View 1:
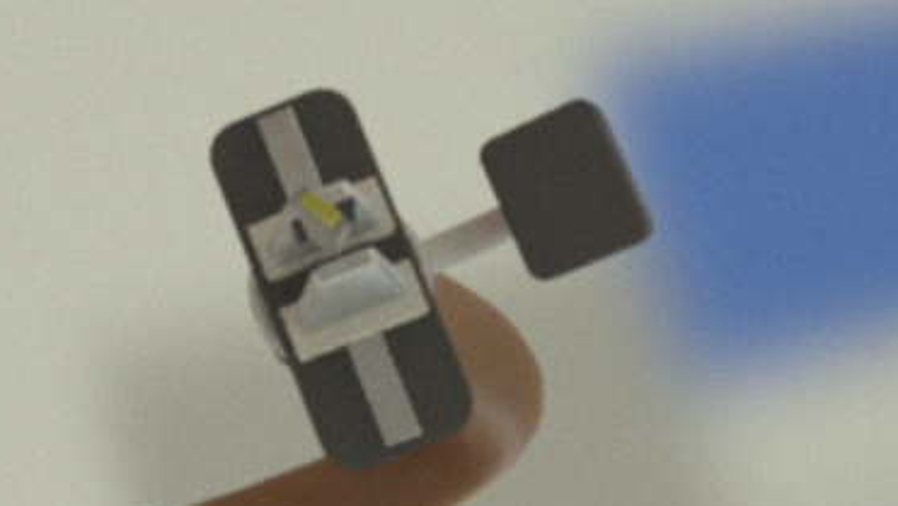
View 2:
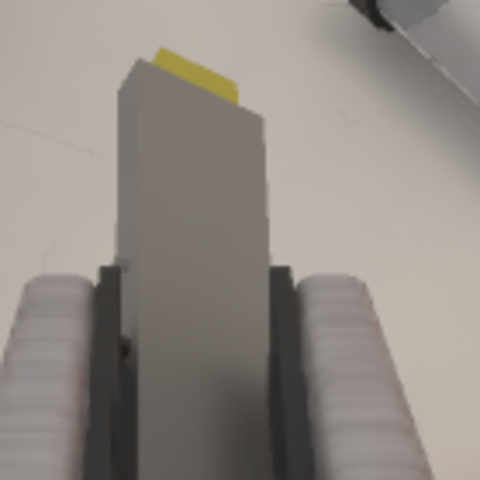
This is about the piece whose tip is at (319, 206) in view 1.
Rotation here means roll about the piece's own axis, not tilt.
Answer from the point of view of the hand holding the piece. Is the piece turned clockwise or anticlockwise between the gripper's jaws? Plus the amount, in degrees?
29 degrees clockwise

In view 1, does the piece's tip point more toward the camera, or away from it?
toward
